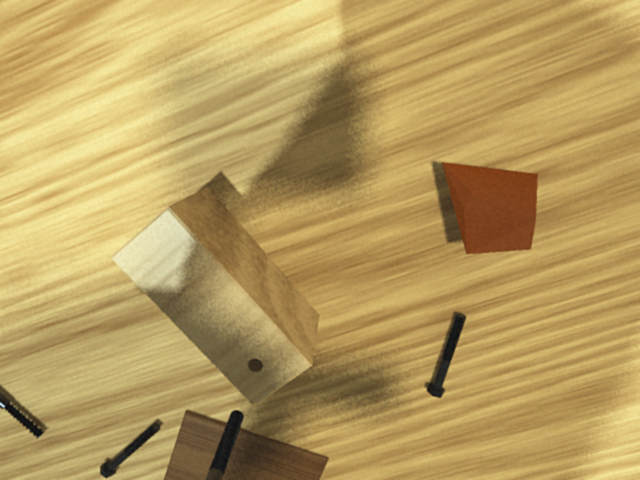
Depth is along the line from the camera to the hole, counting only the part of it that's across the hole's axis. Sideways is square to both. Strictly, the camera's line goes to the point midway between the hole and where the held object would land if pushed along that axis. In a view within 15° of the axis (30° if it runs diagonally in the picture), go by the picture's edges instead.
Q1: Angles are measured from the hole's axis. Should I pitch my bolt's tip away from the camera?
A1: Yes.
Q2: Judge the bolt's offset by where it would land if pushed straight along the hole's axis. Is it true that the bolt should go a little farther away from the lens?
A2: No
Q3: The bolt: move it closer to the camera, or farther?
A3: Closer
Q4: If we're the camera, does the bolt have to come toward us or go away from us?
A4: toward us
